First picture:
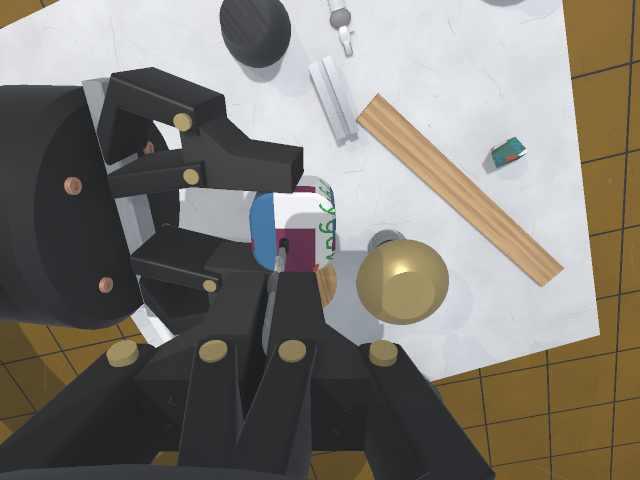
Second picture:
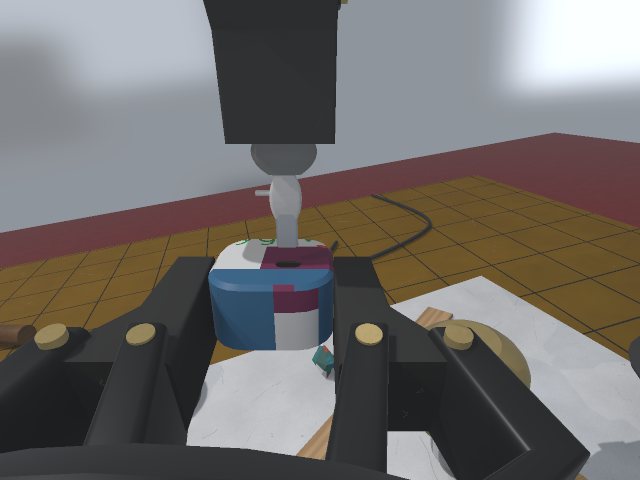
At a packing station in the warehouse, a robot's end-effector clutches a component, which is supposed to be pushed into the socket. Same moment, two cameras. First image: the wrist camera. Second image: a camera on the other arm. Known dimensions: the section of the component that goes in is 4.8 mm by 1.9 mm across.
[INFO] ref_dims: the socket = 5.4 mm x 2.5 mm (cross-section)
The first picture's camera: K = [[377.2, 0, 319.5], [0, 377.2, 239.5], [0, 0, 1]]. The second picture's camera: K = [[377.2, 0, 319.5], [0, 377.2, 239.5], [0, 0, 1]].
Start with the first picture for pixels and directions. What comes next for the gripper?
It's lined up and straight, so slide it straight in.
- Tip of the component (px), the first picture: (282, 253)
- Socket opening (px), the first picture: (284, 246)
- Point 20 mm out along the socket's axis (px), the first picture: (278, 283)
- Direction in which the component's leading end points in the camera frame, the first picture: [0.00, -0.48, 0.88]
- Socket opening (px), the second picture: (288, 264)
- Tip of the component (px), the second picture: (287, 246)
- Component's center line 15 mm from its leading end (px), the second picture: (284, 179)
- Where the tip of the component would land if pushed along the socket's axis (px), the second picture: (288, 264)
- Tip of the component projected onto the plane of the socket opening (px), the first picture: (284, 246)
